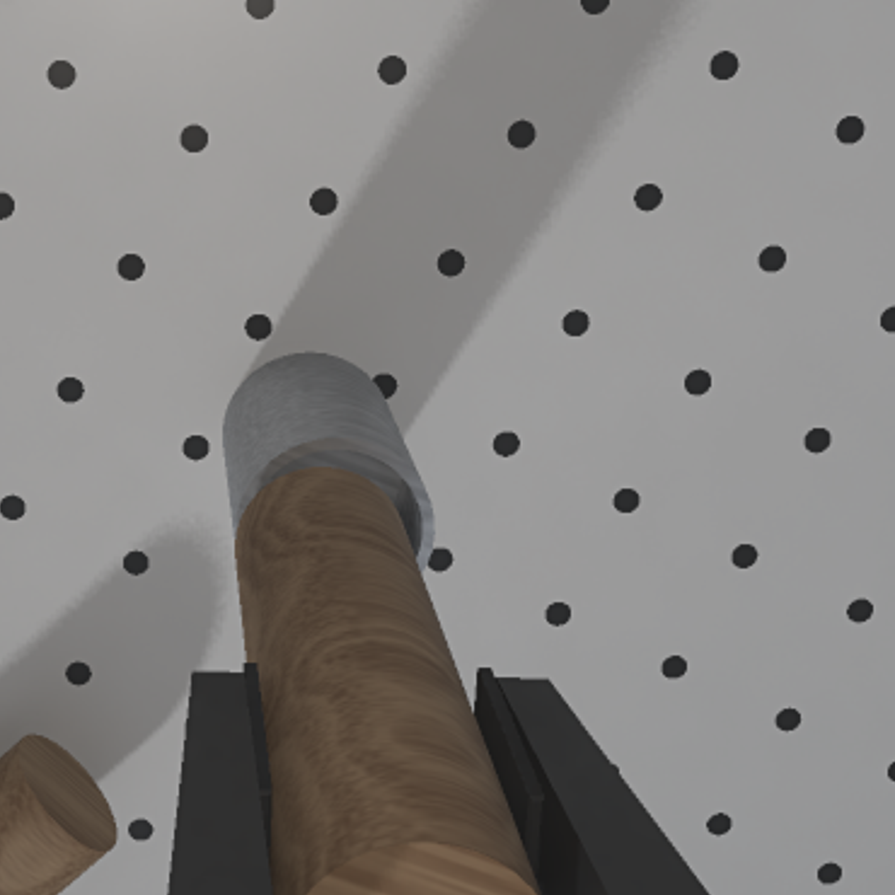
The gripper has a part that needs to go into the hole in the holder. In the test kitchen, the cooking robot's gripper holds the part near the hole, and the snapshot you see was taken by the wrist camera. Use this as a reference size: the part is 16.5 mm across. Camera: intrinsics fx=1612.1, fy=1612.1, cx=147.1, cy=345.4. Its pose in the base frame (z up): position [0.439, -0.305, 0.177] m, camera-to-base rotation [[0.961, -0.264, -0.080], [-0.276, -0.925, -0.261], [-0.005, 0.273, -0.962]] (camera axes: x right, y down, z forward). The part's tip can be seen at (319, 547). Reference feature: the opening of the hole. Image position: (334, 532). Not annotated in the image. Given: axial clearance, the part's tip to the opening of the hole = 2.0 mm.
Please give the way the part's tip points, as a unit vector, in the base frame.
[0.01, 0.00, -1.00]
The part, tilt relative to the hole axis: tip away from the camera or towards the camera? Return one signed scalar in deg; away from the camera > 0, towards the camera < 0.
0
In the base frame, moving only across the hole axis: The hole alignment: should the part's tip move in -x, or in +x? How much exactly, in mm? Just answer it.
+x, 2 mm
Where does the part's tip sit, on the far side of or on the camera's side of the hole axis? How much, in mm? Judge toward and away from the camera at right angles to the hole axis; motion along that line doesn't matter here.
0 mm
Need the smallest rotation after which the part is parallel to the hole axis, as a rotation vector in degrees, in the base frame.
[0, 0, 0]
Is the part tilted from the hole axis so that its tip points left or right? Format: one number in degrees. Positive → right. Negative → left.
0
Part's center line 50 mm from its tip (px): (389, 842)
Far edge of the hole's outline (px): (354, 610)
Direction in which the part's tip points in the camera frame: [0.01, -0.28, 0.96]
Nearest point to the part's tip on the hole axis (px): (336, 540)
